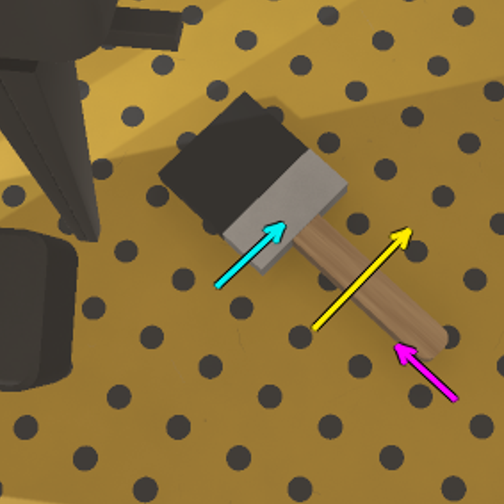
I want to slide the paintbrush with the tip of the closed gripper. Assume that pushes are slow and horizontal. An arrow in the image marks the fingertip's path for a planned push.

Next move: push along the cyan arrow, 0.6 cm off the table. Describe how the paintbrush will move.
It slides along with almost no turn.
